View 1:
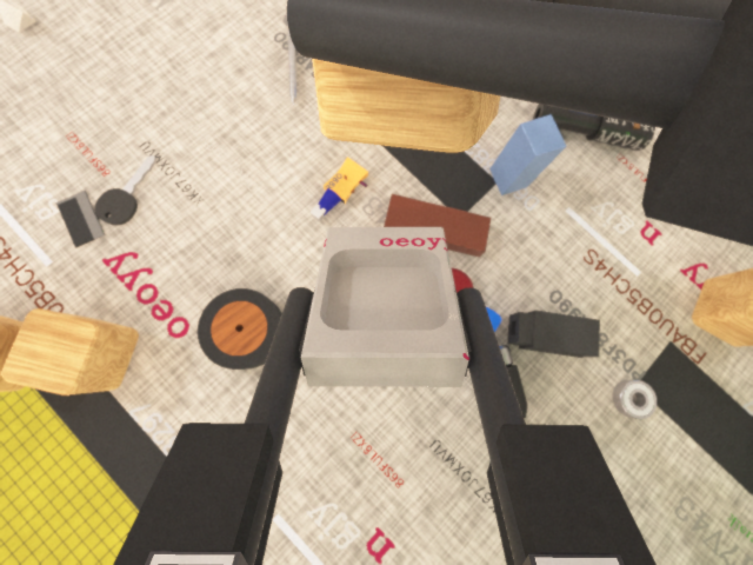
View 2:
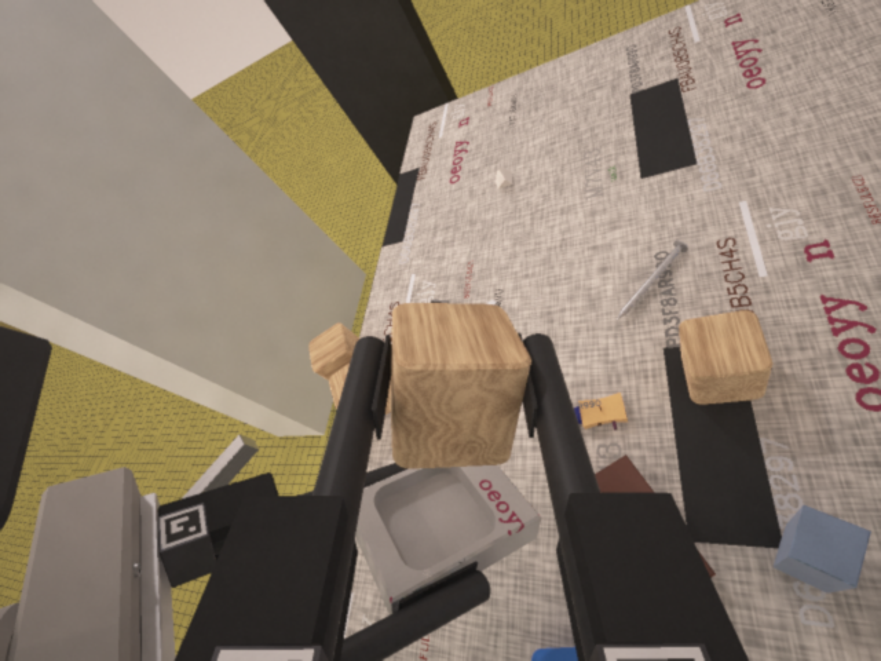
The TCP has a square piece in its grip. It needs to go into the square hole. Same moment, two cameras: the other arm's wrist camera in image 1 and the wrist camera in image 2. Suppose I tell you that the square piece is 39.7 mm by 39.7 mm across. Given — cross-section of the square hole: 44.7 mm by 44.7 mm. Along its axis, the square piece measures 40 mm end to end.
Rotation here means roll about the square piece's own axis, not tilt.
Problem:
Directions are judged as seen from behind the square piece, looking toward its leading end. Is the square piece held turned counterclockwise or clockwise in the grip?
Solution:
counterclockwise
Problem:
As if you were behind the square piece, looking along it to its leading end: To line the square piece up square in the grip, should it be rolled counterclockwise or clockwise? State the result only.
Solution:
clockwise
